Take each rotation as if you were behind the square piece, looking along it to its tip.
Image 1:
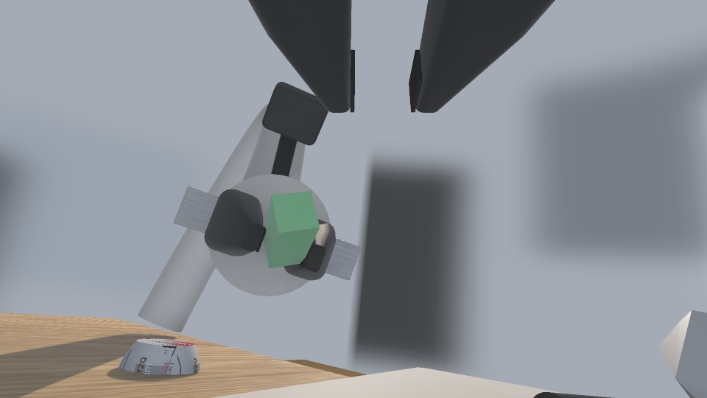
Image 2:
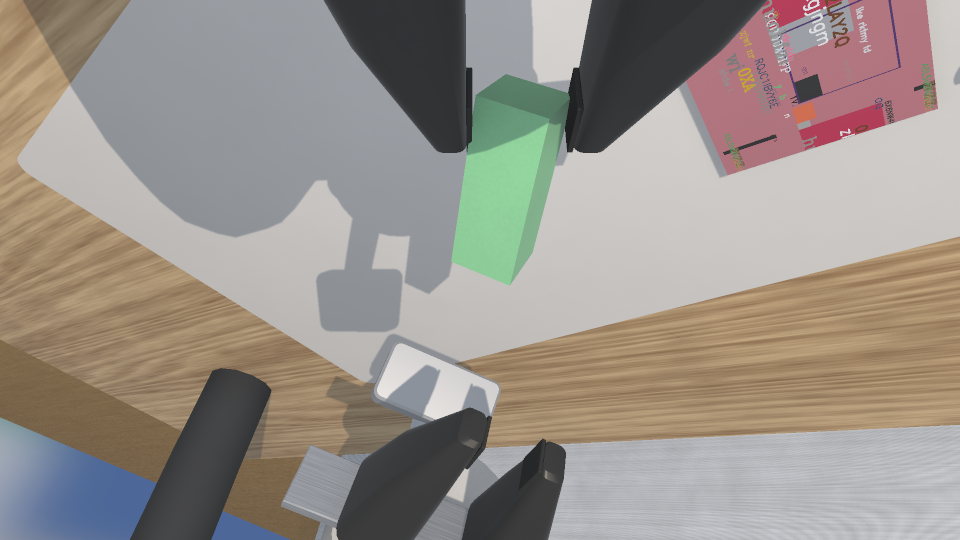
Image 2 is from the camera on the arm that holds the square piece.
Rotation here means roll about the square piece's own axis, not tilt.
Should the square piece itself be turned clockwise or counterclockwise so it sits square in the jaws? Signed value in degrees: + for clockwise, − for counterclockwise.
-26
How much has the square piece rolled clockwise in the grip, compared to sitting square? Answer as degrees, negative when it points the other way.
26
